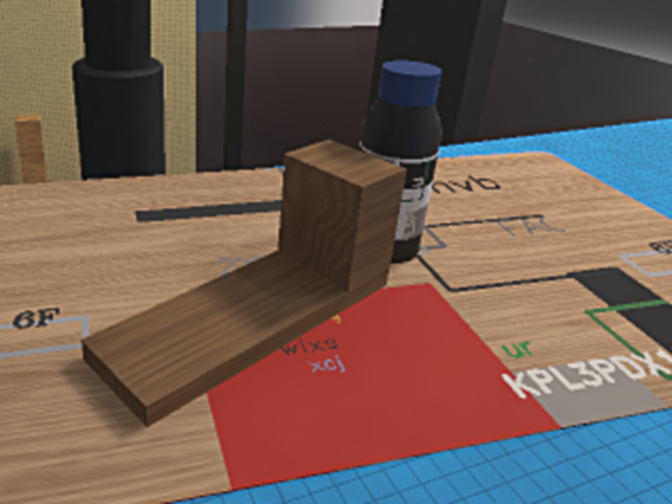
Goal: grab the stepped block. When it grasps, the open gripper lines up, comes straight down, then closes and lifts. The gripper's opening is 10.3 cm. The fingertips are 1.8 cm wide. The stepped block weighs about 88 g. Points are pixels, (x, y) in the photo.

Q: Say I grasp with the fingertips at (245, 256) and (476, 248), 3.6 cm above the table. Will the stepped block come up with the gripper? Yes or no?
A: No
